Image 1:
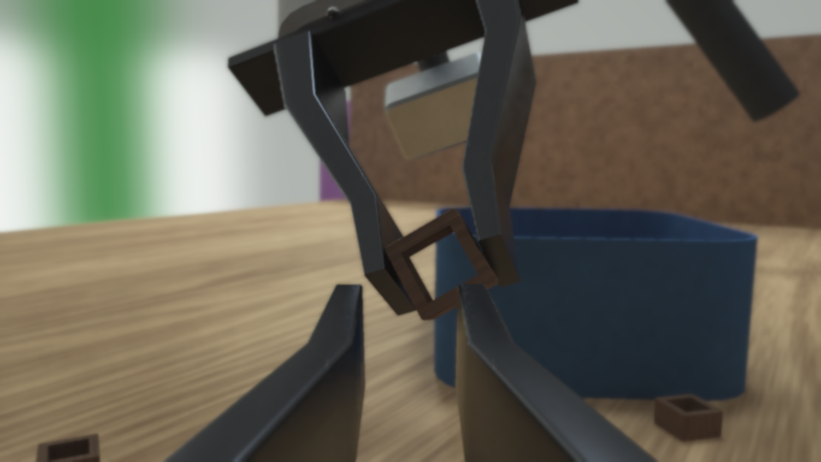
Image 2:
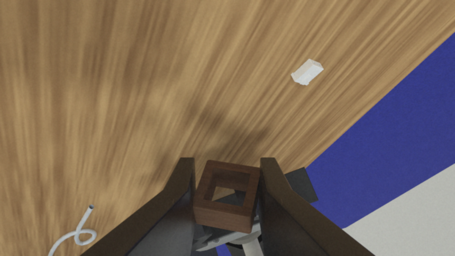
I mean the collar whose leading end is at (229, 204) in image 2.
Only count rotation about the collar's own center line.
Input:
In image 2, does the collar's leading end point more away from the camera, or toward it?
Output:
Away
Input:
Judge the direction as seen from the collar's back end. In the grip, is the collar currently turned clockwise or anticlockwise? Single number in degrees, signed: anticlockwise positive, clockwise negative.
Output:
-14
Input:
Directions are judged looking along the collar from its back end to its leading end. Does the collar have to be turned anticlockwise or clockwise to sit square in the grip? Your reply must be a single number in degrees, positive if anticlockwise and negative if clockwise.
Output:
14
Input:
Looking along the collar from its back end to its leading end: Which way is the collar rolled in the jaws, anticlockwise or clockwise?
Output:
Clockwise
